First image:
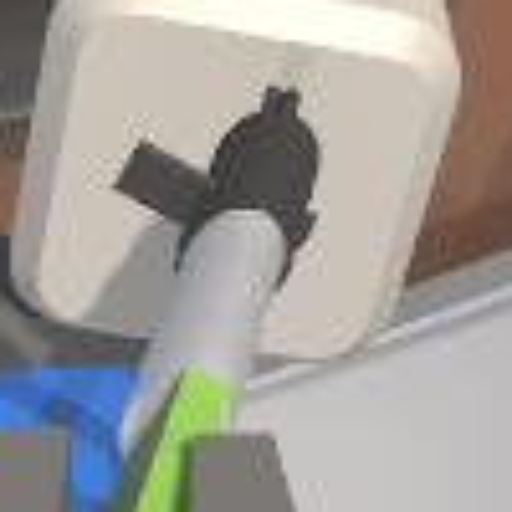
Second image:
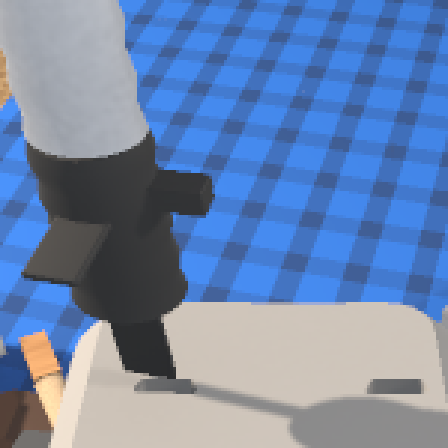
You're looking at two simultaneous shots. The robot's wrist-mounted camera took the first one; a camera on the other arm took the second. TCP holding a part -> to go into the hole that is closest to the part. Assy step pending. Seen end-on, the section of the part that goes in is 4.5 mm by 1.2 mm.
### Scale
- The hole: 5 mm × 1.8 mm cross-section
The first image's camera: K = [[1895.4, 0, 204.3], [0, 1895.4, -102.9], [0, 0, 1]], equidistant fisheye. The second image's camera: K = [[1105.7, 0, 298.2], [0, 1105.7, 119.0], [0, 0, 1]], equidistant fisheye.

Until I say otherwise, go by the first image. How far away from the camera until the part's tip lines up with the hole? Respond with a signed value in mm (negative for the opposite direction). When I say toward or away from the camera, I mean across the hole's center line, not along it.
0.9

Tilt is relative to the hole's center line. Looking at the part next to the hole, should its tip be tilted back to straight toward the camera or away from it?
Its tip should be tilted back toward the camera.

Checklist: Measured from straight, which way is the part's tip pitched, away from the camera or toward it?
The tip is pitched 8° away from the camera.

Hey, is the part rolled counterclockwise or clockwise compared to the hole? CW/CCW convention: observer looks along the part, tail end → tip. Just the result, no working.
Clockwise

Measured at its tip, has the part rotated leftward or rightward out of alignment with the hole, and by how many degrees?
Rightward, 9°

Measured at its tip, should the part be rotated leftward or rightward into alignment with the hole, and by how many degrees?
Leftward, 9°
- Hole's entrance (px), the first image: [271, 115]
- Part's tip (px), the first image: [283, 111]
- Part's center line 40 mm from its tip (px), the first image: [183, 403]
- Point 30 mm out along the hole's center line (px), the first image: [281, 372]
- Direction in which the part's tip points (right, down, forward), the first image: [0.17, -0.29, 0.94]
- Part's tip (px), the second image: [152, 370]
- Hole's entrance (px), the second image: [166, 386]
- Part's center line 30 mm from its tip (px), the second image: [65, 54]
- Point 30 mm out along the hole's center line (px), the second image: [139, 30]
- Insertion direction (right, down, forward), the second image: [0.00, 0.90, 0.45]
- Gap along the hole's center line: 1.1 mm
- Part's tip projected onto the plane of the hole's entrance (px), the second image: [153, 380]
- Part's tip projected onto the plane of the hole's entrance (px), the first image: [283, 104]

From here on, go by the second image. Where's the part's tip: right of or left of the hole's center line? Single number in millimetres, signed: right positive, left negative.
-1.0

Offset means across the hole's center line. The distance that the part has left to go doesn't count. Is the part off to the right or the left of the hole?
It's off to the left.

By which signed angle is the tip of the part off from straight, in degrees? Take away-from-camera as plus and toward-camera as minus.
+10°
